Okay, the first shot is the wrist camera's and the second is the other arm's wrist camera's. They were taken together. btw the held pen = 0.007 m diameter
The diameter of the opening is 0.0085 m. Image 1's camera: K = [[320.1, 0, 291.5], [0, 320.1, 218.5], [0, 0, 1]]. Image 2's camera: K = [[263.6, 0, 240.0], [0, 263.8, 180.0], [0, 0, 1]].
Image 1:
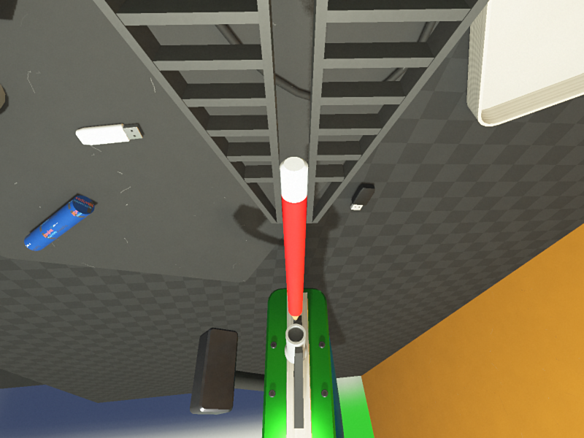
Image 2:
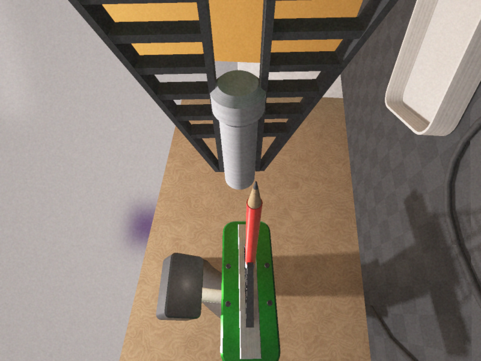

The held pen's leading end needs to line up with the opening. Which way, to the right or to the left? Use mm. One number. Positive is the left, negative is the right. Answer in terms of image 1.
-0.1
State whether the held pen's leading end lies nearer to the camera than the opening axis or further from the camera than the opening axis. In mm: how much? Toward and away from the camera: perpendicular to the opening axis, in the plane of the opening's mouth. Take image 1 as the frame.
Further, 6.1 mm
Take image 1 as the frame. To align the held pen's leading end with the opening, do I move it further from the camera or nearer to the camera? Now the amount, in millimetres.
Nearer, 6.1 mm
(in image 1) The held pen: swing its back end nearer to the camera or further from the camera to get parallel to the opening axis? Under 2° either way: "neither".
neither
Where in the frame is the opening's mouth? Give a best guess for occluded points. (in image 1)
(295, 334)
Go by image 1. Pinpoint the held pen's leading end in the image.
(295, 320)
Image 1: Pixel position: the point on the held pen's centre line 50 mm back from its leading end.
(295, 280)
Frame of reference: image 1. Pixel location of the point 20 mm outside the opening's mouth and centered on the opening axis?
(295, 321)
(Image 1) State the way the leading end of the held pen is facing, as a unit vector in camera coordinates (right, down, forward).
[0.01, 0.59, 0.81]
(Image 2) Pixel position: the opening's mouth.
(239, 177)
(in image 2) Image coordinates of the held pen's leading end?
(256, 181)
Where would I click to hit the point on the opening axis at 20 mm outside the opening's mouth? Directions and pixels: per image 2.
(240, 202)
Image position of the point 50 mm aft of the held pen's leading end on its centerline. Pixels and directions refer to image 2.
(252, 232)
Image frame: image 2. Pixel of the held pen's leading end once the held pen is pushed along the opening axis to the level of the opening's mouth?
(256, 176)
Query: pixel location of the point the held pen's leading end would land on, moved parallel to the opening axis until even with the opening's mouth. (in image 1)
(295, 322)
